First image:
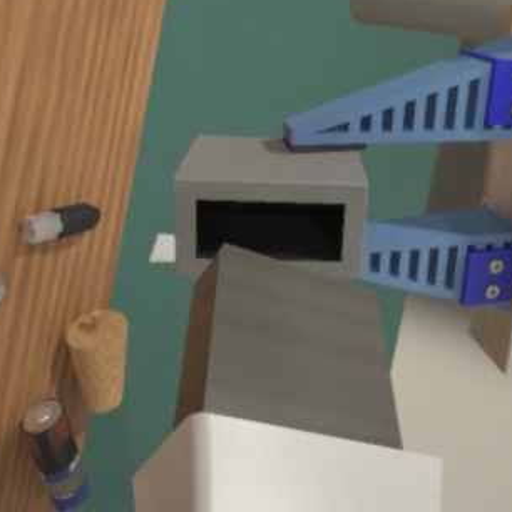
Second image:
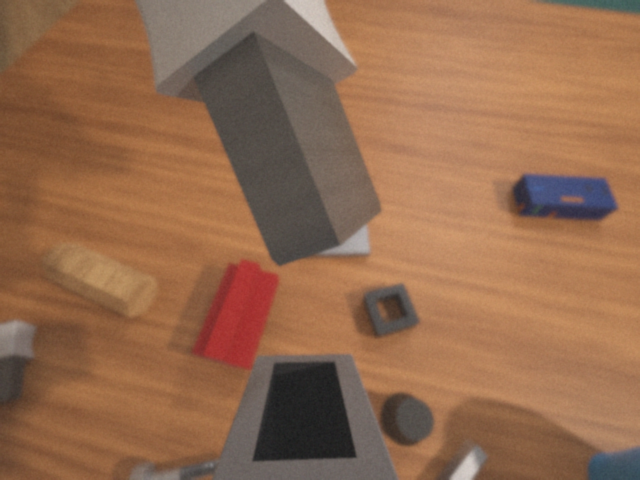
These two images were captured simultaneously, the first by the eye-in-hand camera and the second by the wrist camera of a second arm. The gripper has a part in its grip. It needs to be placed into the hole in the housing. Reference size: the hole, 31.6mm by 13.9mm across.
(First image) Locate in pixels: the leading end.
(288, 284)
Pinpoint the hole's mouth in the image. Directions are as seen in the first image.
(270, 231)
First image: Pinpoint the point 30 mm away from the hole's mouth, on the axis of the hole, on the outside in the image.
(262, 317)
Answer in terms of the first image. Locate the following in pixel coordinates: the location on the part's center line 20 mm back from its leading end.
(290, 414)
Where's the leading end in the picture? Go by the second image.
(339, 234)
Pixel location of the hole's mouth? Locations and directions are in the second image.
(304, 397)
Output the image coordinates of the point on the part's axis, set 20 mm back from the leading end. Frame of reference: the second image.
(293, 118)
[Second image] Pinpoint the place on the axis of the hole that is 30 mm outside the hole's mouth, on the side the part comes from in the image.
(304, 230)
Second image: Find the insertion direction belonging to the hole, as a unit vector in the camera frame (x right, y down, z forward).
[0.00, 1.00, 0.04]
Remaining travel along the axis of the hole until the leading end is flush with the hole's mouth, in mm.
29 mm
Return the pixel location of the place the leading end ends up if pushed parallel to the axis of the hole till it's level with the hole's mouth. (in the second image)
(339, 408)
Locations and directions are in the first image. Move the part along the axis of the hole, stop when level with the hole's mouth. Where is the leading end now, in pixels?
(289, 206)
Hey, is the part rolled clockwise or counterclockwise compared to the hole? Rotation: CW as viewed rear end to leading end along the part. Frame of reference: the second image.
clockwise
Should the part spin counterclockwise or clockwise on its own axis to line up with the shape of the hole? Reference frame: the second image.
counterclockwise
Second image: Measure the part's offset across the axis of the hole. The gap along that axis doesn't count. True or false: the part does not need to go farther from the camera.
False
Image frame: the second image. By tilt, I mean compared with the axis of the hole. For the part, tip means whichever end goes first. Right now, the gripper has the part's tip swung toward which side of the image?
Right
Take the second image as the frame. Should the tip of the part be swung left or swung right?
It should be swung left.
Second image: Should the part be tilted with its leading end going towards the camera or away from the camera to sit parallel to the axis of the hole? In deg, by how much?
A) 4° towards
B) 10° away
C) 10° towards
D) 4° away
A
